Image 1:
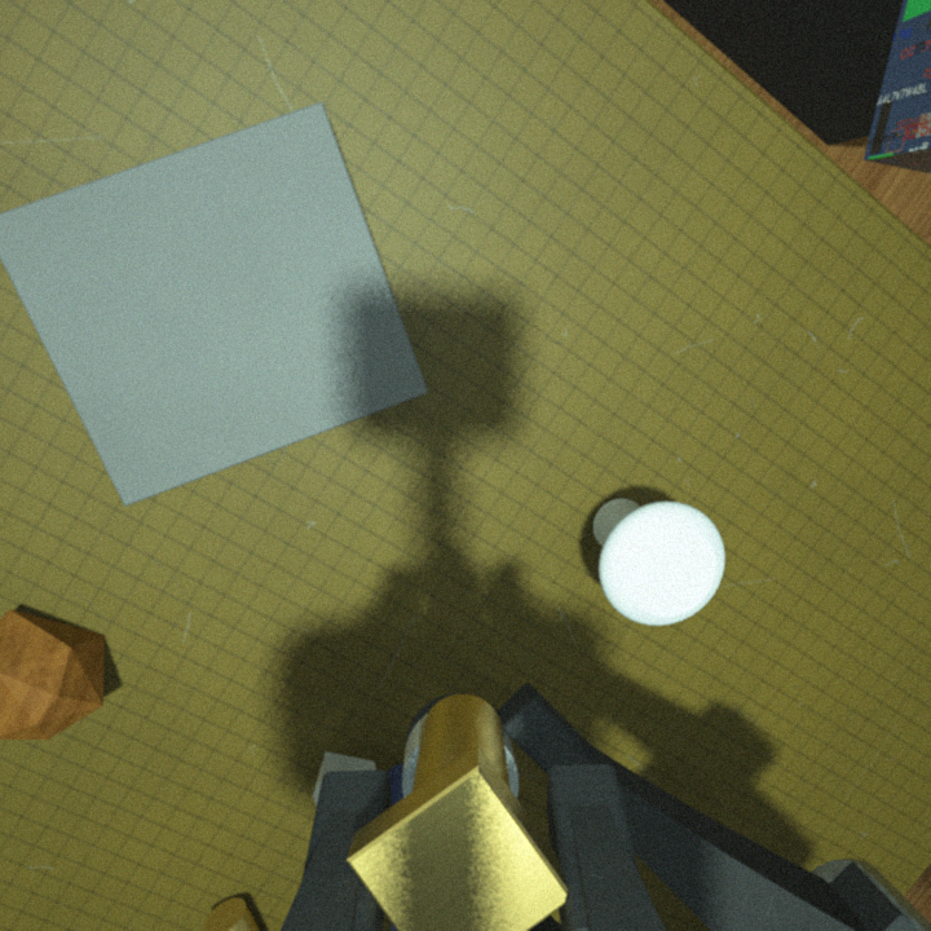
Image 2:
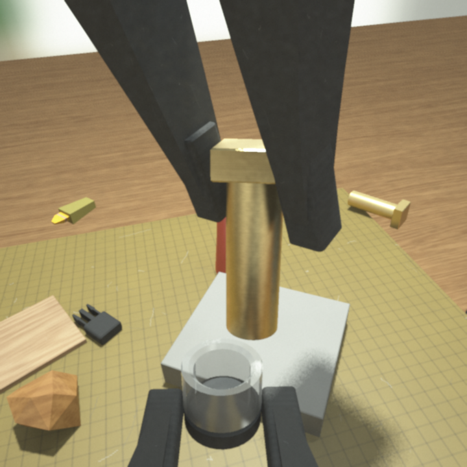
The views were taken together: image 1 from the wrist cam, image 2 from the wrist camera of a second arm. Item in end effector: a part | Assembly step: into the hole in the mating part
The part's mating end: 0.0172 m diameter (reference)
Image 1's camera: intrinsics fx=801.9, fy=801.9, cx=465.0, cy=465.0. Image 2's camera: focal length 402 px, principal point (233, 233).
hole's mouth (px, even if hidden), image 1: (460, 784)
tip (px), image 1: (462, 734)
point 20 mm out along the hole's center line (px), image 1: (463, 829)
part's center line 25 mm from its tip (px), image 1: (461, 781)
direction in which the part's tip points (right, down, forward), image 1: [0.00, 0.00, 1.00]
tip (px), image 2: (251, 325)
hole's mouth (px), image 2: (222, 364)
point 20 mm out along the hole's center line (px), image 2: (221, 311)
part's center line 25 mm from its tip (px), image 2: (253, 256)
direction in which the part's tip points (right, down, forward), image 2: [-0.01, 0.94, 0.34]
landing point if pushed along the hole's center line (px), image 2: (251, 343)
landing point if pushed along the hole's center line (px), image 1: (461, 721)

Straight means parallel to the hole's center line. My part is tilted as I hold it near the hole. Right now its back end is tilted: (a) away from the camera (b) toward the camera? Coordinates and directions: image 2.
a

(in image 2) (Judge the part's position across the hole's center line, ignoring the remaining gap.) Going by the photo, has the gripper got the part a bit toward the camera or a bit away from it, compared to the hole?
A bit away from the camera, 10.5 mm.

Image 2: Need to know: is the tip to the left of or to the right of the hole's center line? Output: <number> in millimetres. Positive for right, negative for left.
9.6

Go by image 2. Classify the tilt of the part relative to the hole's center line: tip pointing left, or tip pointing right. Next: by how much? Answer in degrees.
0°

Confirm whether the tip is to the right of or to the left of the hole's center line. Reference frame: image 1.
right

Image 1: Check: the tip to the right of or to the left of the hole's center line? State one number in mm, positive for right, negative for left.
1.2
